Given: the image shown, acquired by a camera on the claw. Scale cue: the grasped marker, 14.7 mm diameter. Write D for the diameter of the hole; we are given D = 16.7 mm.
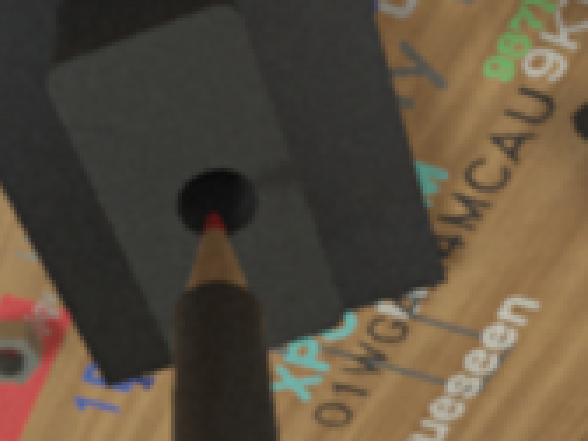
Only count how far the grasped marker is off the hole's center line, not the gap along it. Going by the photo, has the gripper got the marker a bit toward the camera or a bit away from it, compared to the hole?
A bit toward the camera, 2 mm.

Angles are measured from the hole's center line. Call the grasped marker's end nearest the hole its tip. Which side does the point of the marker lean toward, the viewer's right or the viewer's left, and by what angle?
The viewer's right, 6°

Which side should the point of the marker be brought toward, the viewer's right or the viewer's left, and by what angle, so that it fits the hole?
The viewer's left, 6°

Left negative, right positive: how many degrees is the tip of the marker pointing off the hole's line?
6°

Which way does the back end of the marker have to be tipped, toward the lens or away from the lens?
Away from the lens

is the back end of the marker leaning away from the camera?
no

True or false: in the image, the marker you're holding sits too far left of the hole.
True

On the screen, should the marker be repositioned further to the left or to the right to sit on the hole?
It should be repositioned further to the right.
